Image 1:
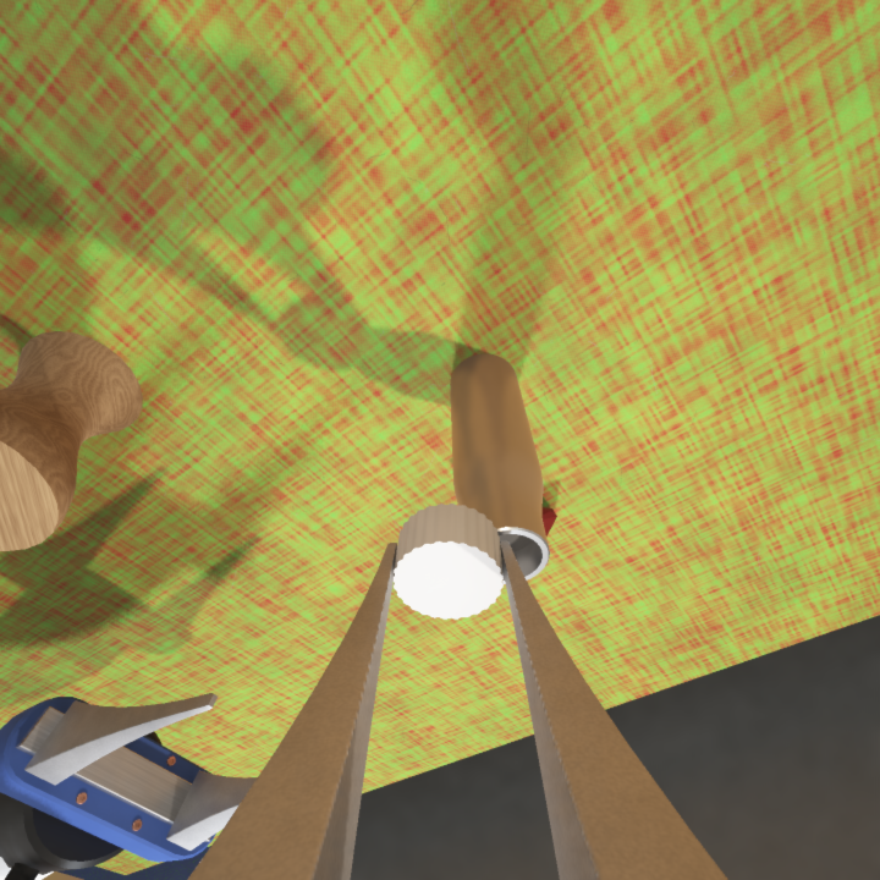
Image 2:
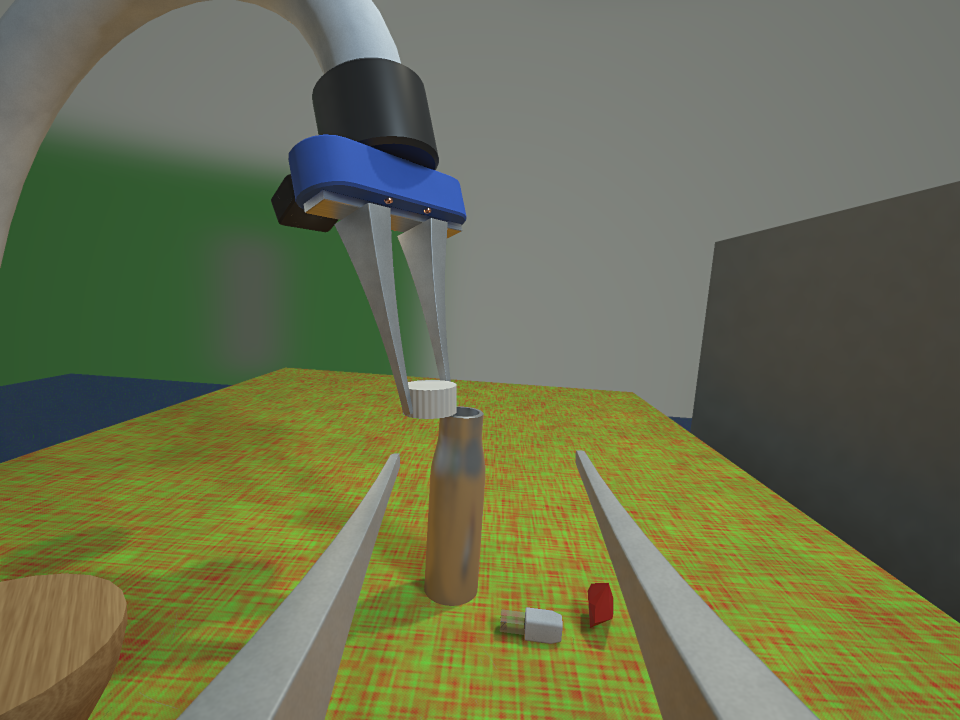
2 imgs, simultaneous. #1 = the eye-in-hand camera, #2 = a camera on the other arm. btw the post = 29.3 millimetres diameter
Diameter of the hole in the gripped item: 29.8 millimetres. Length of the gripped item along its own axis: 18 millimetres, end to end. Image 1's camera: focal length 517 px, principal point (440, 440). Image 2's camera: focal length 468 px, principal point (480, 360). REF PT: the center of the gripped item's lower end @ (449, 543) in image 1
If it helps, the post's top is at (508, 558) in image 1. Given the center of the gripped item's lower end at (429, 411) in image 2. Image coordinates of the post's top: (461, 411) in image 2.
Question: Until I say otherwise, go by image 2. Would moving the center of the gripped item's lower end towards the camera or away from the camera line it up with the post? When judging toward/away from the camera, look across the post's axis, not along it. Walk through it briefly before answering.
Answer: Image 2: leading end at (429, 411), post at (461, 411)
Image 1: leading end at (449, 543), post at (508, 558)
Let g be the gap along the axis, d the offset away from image 2's camera, and s the offset to the right in image 2
s ≈ -20.9 mm
In image 2 it looks -1.4 mm out along the axis: 0.97 g + 0.25 d + 0.01 s = -1.4
In image 1 it looks -19.5 mm across the axis (right is positive): 0.85 d + 0.53 s = -19.5
Solving: g = 1.3 mm, d = -9.9 mm
Final answer: away

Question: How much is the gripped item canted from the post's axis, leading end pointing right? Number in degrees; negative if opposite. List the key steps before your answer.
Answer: Leading end at (429, 411)
10 mm back along its center line: (429, 396)
If it were straight, that would be at (430, 396)
The difference has a component of 0.9 px left
At about 1.57 px/mm, that's 0.9 / 1.57 = 0.6 mm
Its tail end leans asin(0.6 / 10) = 3° that way, so its leading end points right
Final answer: 3

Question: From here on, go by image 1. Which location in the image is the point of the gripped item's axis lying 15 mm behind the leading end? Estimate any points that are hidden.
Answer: (448, 575)

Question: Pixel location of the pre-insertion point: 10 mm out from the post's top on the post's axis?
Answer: (512, 580)

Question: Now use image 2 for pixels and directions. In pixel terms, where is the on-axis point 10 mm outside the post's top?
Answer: (462, 396)

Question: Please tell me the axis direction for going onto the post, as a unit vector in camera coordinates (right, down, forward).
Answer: [-0.06, 0.99, 0.14]

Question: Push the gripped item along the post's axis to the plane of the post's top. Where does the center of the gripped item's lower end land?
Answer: (429, 413)

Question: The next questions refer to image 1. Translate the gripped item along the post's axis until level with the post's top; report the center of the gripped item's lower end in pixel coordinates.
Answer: (449, 540)
